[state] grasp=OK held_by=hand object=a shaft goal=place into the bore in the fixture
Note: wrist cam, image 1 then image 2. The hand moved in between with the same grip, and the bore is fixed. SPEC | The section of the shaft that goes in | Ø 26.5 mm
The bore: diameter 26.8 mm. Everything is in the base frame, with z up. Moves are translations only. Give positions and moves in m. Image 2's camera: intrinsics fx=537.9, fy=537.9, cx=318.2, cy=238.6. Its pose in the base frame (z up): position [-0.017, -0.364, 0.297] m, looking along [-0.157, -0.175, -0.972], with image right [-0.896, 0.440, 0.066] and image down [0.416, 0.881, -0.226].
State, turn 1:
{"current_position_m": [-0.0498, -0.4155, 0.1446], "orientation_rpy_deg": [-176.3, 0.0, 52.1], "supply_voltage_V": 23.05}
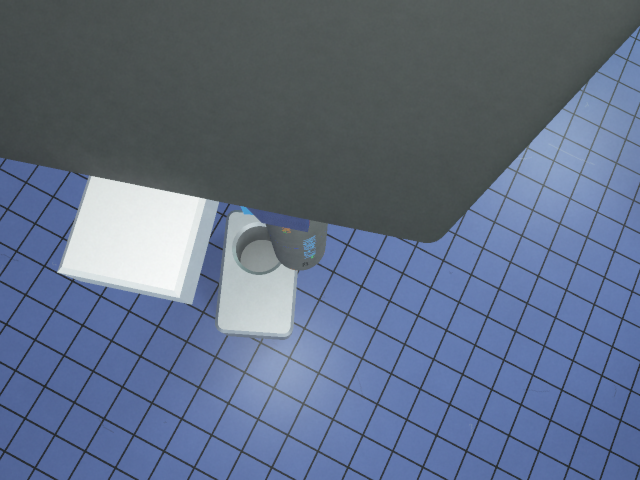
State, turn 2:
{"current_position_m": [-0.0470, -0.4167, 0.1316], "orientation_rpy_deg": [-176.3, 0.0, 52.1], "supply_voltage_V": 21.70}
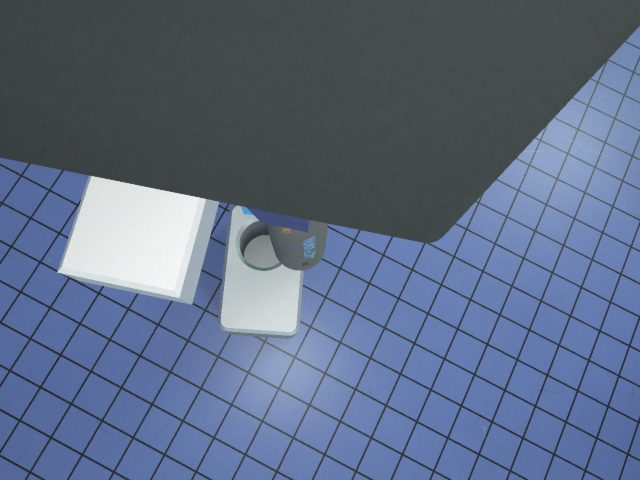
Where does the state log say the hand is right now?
[-0.0470, -0.4167, 0.1316]
